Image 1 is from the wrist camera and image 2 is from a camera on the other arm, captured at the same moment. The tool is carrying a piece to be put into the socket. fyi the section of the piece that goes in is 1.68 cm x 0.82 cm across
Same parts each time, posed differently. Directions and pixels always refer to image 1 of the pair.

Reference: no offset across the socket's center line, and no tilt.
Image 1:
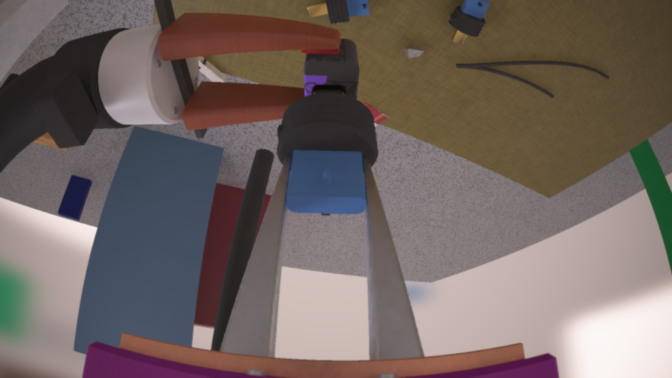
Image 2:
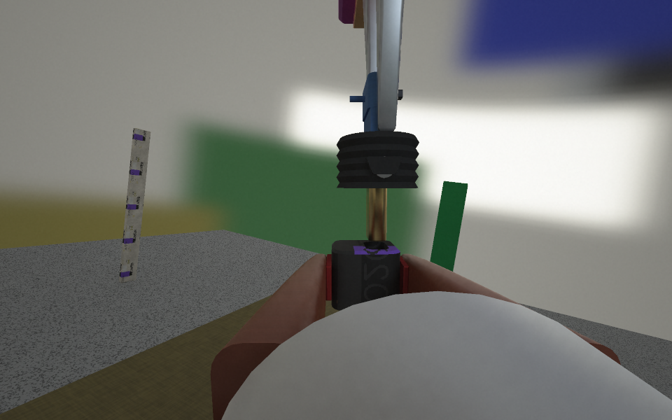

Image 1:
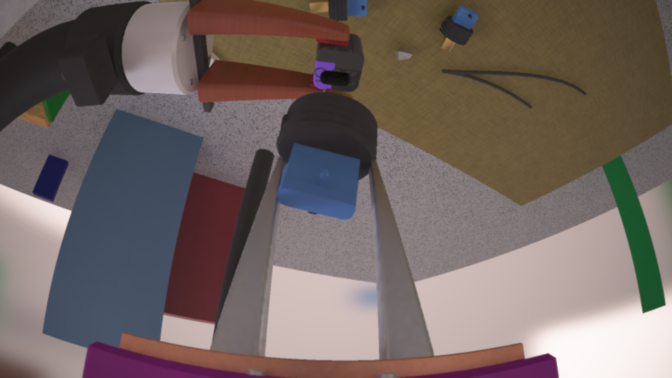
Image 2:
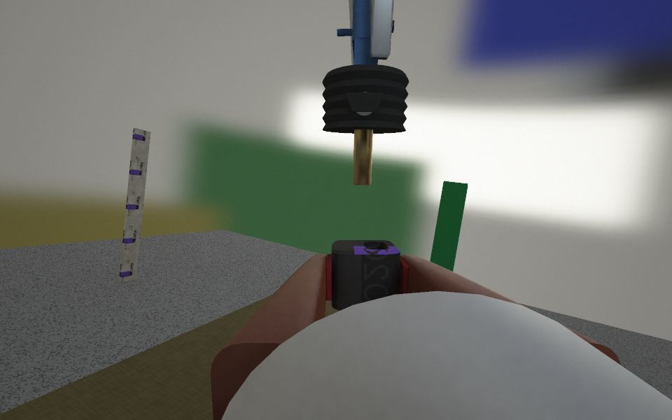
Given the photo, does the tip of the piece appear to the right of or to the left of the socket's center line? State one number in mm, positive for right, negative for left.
1
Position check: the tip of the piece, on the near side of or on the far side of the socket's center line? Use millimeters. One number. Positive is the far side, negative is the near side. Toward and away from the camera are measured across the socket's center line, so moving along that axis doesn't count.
-7
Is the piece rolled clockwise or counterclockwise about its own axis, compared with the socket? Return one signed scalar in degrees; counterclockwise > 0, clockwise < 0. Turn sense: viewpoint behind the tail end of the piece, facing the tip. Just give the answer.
-5
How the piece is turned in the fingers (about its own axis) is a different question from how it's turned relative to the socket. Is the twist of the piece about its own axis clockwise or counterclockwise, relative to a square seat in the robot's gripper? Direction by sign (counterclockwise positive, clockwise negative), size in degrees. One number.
-11

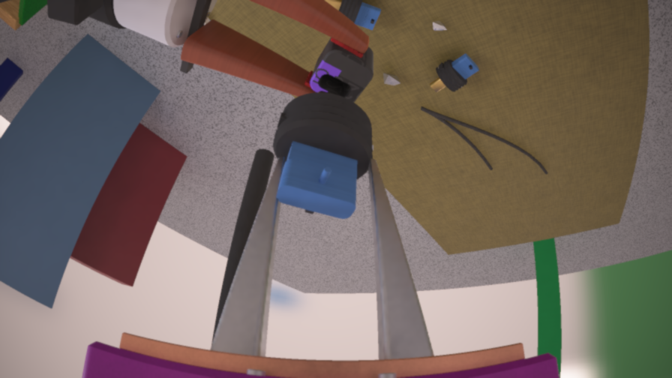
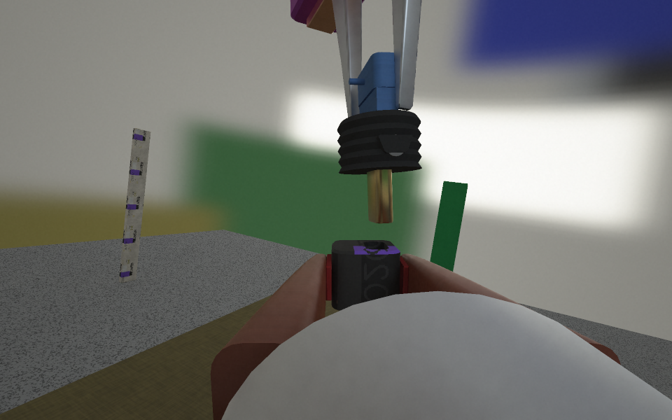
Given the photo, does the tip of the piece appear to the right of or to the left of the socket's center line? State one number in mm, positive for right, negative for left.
-1
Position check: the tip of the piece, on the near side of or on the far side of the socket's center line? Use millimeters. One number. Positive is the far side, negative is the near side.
2
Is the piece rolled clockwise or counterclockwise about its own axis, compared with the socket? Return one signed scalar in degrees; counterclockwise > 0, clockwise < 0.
10
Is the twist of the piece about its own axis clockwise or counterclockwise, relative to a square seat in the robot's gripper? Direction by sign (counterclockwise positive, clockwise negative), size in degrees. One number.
-17

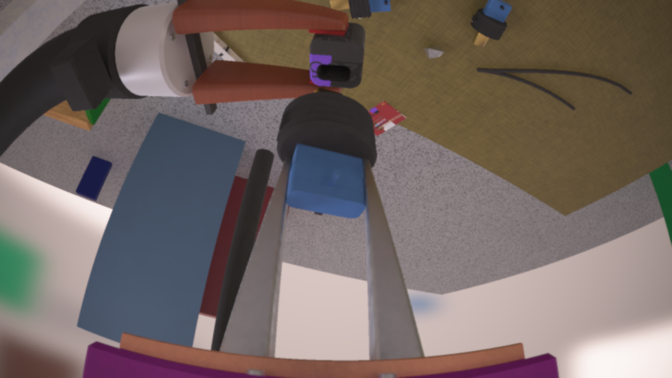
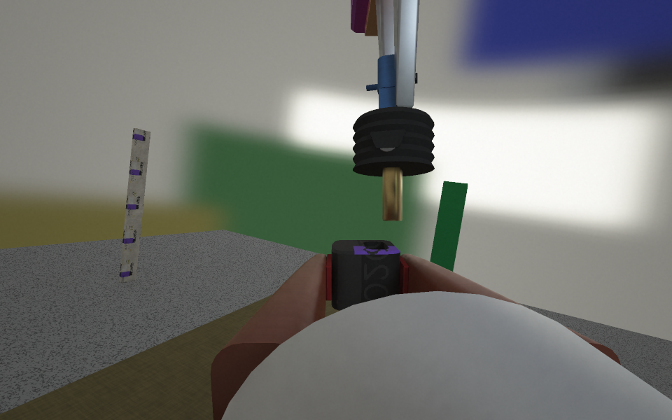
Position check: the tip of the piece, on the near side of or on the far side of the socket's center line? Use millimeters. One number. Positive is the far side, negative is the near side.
8
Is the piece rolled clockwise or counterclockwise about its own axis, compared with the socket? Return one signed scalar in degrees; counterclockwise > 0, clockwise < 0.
-16
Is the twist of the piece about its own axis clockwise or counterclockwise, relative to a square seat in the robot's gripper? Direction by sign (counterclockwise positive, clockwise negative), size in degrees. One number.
-16

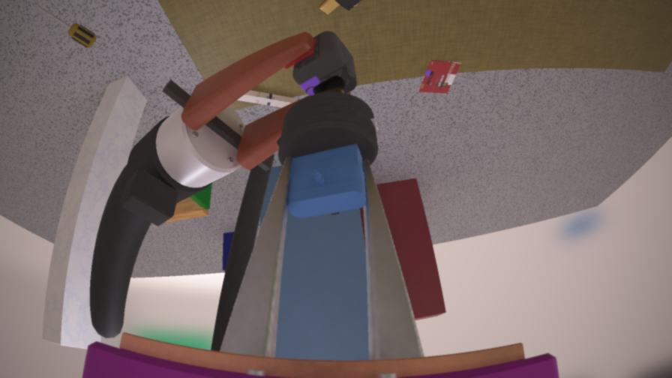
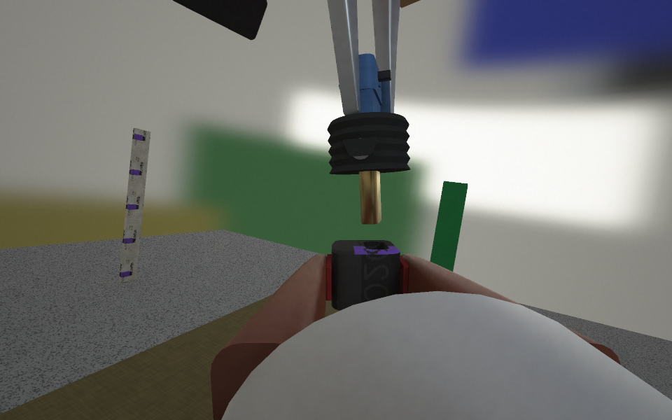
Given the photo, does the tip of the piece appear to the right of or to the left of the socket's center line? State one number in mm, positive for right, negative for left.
0
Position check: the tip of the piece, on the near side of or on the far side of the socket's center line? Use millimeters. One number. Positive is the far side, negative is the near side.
-2
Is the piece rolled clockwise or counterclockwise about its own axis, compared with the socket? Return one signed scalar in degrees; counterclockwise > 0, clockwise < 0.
-15
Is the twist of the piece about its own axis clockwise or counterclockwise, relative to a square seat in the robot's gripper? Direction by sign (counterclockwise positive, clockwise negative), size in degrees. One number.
20
